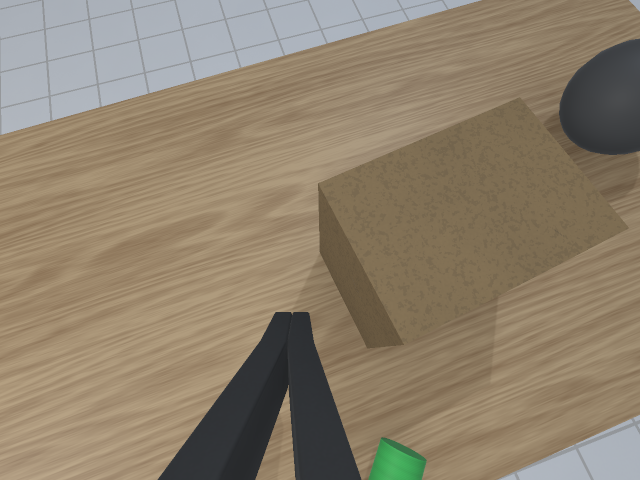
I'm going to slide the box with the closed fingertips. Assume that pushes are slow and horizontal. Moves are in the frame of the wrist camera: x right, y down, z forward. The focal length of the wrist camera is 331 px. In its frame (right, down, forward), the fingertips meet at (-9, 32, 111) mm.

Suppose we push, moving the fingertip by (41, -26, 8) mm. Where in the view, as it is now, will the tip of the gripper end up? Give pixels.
(408, 256)

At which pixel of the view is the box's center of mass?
(430, 243)

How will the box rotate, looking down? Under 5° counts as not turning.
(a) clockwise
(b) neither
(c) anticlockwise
b

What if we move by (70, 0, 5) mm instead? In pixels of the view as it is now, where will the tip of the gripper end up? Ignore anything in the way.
(492, 330)

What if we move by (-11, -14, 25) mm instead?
(270, 283)
